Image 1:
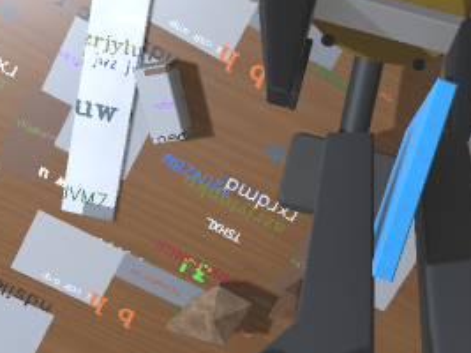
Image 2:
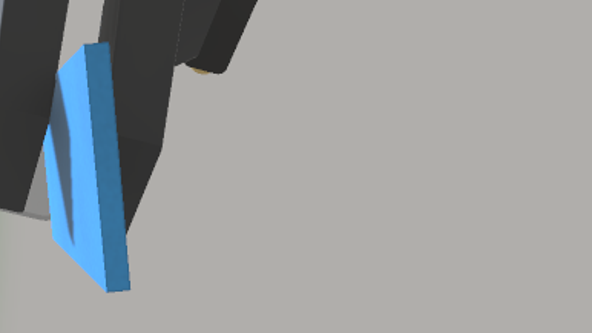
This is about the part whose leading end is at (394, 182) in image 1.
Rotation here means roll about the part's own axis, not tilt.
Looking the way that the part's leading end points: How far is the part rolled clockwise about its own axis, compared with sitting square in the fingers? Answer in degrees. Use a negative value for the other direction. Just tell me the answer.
19
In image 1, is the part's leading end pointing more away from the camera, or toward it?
Away
